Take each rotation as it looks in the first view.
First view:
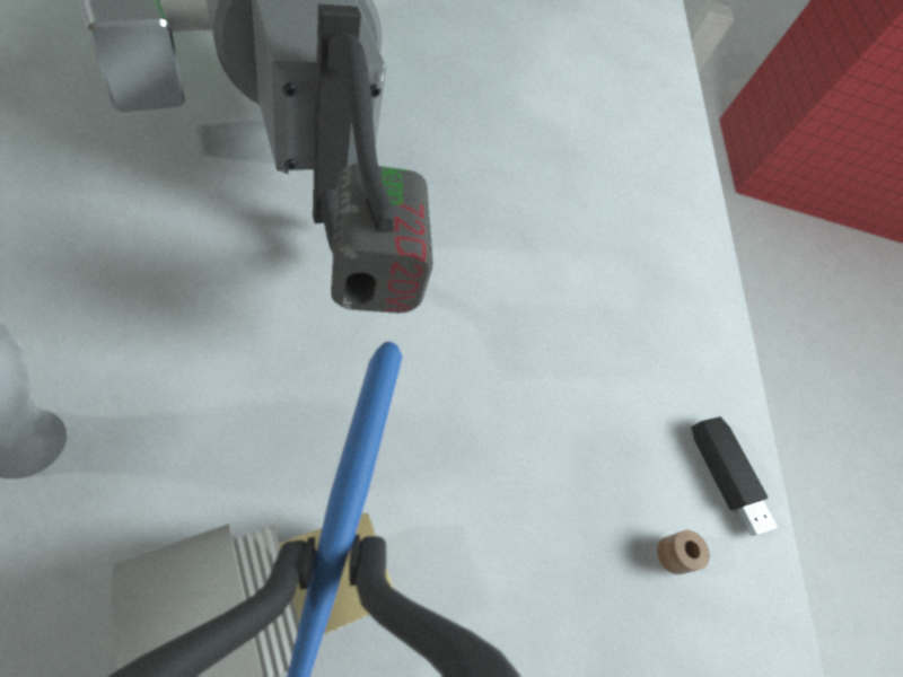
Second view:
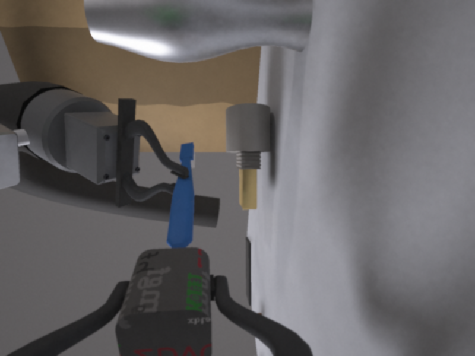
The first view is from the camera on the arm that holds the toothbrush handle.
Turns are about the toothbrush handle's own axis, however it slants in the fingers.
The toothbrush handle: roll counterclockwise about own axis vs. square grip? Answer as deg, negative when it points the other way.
-20
